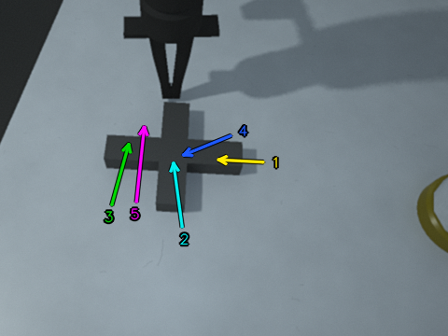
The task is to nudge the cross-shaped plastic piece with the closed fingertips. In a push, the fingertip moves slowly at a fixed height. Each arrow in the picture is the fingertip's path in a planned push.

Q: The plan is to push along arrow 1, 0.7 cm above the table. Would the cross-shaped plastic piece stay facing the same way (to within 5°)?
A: Yes.
